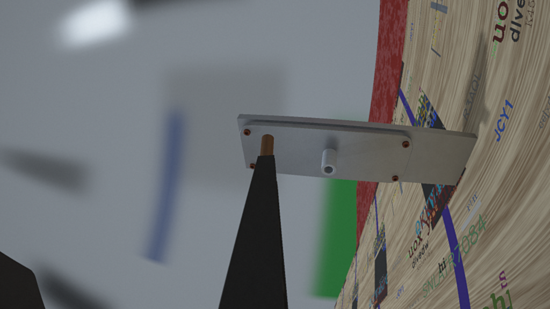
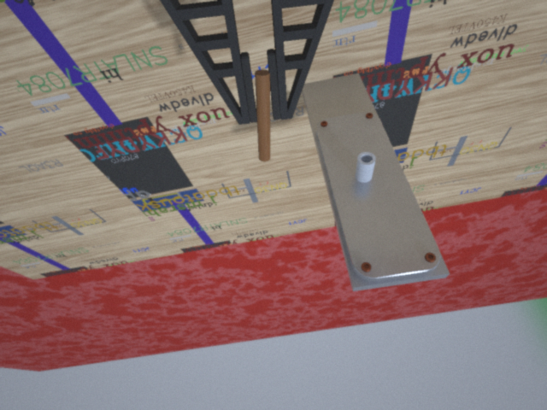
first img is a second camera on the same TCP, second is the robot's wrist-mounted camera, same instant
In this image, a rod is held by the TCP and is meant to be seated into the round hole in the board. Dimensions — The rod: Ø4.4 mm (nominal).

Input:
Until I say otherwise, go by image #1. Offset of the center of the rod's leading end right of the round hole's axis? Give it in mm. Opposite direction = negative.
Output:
-28.6
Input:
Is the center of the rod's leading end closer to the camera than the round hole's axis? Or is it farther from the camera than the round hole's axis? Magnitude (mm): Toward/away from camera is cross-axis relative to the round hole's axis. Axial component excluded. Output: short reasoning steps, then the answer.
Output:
Image #1: tip at (267, 138), round hole at (328, 170)
Image #2: tip at (264, 157), round hole at (366, 158)
Let g be the gap along the axis, d the offset away from image #1's camera, and s the offset to the right in image #1
s ≈ -28.6 mm
In image #1 it looks -9.4 mm out along the axis: 0.69 g + 0.72 d + 0.1 s = -9.4
In image #2 it looks -35.5 mm across the axis (right is positive): 0.97 d - 0.26 s = -35.5
Solving: g = 36.7 mm, d = -44.3 mm
So: Closer, 44.3 mm
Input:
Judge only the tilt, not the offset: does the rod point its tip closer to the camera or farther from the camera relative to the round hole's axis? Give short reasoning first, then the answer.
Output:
Tip at (267, 138)
10 mm back along its center line: (266, 160)
If it were straight, that would be at (260, 156)
The difference has a component of 3.0 px farther from the camera
At about 2.24 px/mm, that's 3.0 / 2.24 = 1.3 mm
Its back end leans asin(1.3 / 10) = 7° that way, so its tip points closer to the camera
So: Closer
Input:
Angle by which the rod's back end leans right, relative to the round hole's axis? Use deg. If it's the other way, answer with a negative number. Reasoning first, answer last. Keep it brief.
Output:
Tip at (267, 138)
10 mm back along its center line: (266, 160)
If it were straight, that would be at (260, 156)
The difference has a component of 5.3 px right
At about 3.01 px/mm, that's 5.3 / 3.01 = 1.8 mm
Its back end leans asin(1.8 / 10) = 10° that way, so its tip points left
So: 10
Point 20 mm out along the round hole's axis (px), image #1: (326, 196)
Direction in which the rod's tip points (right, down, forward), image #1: [0.04, -0.76, 0.65]
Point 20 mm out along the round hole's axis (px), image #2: (371, 127)
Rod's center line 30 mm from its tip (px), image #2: (262, 75)
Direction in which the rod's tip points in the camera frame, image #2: [0.00, 0.68, 0.73]
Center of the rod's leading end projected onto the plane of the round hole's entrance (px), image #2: (277, 211)
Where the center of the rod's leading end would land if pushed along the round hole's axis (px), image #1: (285, 91)
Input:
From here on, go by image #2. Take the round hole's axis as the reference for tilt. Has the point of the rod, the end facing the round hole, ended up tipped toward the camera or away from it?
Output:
Toward the camera
